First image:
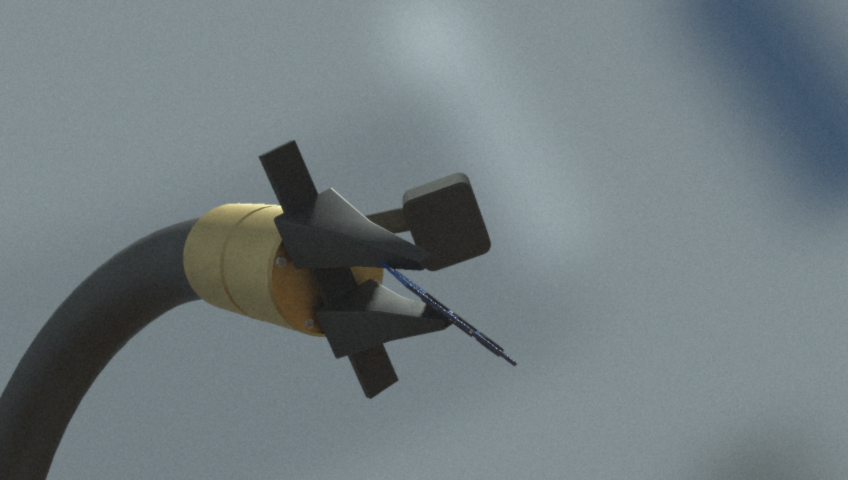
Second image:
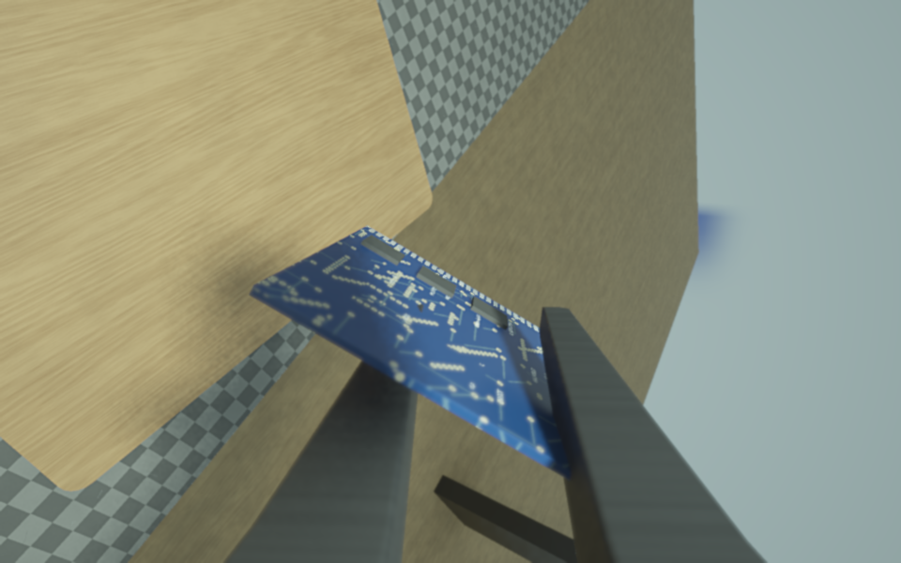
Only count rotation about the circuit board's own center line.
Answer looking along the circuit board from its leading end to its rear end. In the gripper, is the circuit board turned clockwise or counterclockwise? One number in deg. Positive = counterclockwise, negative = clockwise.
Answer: 30
